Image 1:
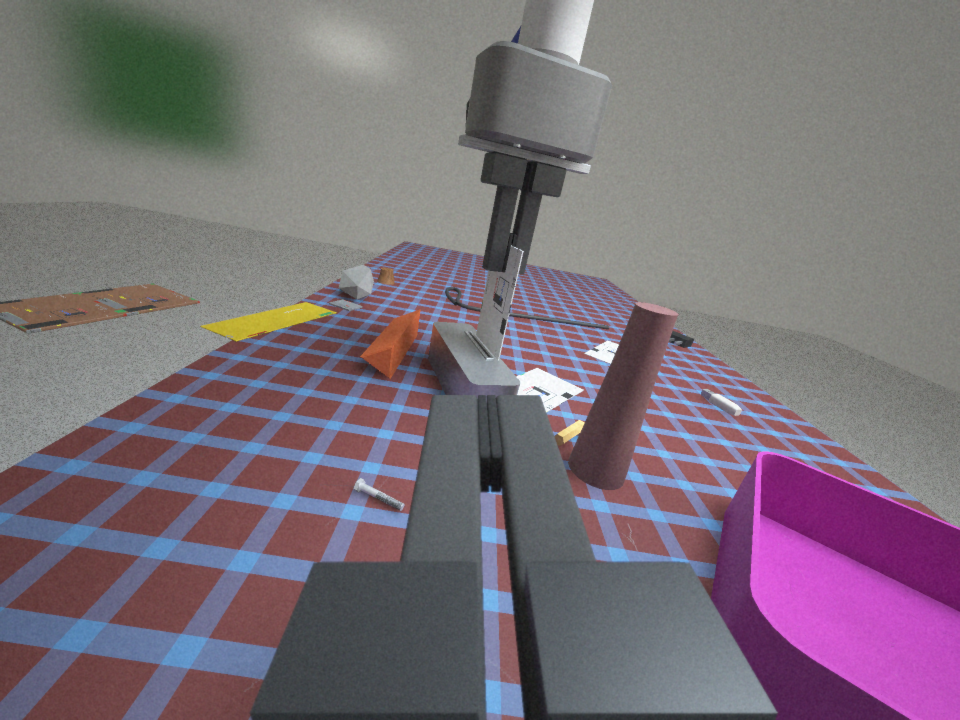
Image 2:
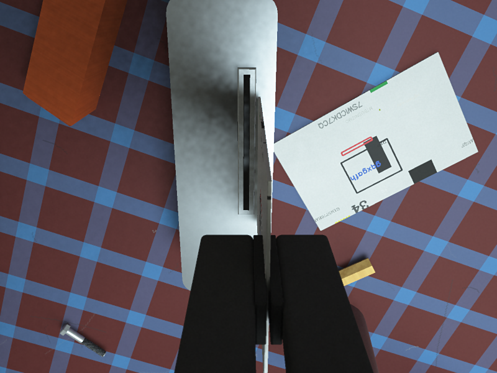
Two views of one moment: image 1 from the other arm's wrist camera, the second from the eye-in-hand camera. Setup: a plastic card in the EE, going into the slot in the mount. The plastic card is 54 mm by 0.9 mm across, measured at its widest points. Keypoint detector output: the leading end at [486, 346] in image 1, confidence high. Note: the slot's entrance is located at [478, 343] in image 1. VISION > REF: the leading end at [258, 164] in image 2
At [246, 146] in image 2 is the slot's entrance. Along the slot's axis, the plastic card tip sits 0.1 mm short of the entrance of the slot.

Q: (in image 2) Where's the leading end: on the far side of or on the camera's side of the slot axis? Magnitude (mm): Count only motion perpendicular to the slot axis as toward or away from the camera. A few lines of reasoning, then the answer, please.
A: Image 2: leading end at [258, 164], slot at [246, 146]
Image 1: leading end at [486, 346], slot at [478, 343]
Let g be the gap along the axis, d the offset away from image 2's camera, and s the offset to the right in image 2
s ≈ 4.6 mm
In image 2 it looks 7.0 mm out along the axis: 0.3 g + 0.95 d - 0.04 s = 7.0
In image 1 it looks -1.5 mm out along the axis: 0.94 g - 0.32 d + 0.15 s = -1.5
Solving: g = 0.2 mm, d = 7.5 mm
=> 7.5 mm to the far side

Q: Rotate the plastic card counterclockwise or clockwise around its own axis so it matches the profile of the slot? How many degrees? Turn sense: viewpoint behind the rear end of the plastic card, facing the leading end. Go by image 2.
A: 0°

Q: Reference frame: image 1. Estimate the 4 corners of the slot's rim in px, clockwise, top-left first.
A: [467, 331], [470, 331], [491, 357], [488, 357]

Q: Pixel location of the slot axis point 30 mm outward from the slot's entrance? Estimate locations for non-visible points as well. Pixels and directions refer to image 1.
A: [485, 310]

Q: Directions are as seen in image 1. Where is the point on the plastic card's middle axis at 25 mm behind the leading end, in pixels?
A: [492, 319]

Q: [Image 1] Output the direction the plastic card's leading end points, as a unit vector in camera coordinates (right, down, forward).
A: [-0.18, 0.91, 0.38]

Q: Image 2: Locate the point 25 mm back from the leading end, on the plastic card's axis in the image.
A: [260, 188]

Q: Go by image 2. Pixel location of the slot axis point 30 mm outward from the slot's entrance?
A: [246, 173]

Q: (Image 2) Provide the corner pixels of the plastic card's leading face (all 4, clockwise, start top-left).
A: [258, 100], [260, 100], [259, 221], [257, 221]

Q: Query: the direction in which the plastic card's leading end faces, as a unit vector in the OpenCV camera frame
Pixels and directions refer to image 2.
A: [0.00, -0.39, 0.92]

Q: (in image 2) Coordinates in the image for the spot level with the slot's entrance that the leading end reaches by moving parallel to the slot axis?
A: [258, 164]

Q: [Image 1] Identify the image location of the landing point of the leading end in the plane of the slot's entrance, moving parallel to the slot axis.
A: [486, 347]

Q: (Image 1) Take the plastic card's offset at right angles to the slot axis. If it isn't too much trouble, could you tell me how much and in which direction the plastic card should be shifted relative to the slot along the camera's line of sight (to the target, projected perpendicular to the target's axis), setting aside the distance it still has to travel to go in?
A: 4.7 mm away from the camera

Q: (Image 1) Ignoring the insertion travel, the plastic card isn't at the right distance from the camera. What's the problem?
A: It's too close to the camera.
